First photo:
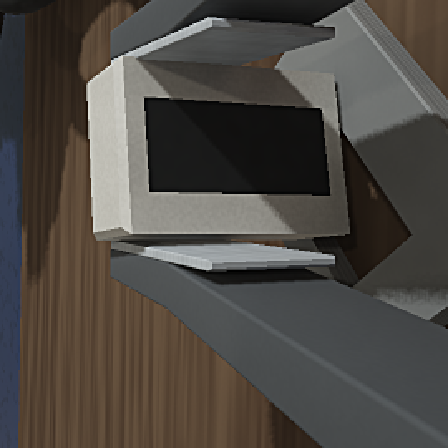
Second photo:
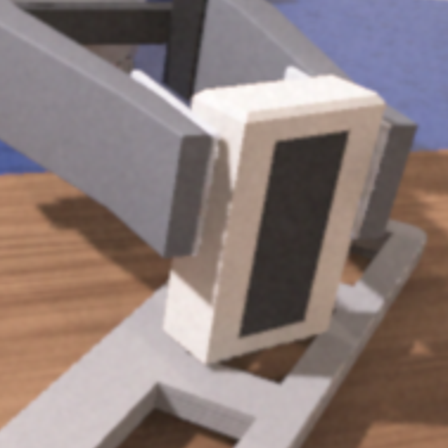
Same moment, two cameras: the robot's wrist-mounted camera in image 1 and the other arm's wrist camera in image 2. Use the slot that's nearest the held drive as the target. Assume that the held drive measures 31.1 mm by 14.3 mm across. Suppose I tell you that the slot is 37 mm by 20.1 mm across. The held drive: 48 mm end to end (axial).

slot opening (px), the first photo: (328, 188)
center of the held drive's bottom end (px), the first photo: (320, 159)
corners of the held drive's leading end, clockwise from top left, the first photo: (293, 99), (334, 82), (349, 227), (306, 232)
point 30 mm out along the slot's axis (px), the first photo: (194, 187)
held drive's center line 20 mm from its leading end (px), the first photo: (235, 156)
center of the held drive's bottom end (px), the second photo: (245, 335)
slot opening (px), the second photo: (265, 329)
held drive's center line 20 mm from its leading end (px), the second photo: (262, 244)
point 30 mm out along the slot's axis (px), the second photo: (297, 190)
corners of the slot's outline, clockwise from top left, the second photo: (251, 282), (337, 308), (280, 385), (185, 352)
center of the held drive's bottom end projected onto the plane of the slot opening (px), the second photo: (244, 337)
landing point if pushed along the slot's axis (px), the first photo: (321, 159)
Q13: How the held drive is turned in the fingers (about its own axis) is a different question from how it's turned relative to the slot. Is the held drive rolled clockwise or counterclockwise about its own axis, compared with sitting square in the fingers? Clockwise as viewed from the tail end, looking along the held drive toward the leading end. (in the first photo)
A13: counterclockwise
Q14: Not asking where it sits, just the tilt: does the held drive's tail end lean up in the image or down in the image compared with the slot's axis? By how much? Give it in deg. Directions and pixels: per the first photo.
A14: 0.7° up
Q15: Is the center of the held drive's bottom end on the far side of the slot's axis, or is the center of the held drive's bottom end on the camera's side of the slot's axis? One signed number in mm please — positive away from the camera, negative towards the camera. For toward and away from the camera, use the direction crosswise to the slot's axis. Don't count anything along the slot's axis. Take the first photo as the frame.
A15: 2
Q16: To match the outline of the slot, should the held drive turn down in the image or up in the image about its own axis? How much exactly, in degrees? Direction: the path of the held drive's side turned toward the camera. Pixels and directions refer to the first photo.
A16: 31.0° up
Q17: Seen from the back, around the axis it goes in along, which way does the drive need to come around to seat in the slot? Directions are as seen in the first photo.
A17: Counterclockwise
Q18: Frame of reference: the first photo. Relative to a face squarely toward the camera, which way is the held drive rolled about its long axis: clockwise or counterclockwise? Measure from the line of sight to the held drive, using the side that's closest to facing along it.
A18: counterclockwise
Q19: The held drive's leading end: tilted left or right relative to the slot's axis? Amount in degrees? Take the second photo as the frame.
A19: 1.1° right
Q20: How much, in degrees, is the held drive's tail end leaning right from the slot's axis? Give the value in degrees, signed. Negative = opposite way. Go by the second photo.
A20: -1.1
